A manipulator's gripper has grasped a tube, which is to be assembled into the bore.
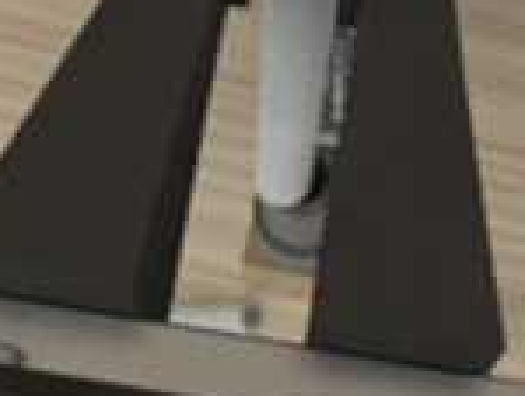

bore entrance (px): (300, 177)
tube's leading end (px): (282, 179)
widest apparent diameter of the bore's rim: 57 px
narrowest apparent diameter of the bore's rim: 53 px
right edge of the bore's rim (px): (328, 173)
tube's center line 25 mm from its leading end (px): (288, 119)
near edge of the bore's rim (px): (303, 204)
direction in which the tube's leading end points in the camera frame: [-0.08, 0.48, 0.87]
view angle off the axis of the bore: 21°
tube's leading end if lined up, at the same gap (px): (300, 175)
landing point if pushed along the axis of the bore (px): (282, 181)

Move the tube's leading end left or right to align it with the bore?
right

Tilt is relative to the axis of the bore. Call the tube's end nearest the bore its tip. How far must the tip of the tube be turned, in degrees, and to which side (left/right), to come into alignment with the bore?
5 degrees, right
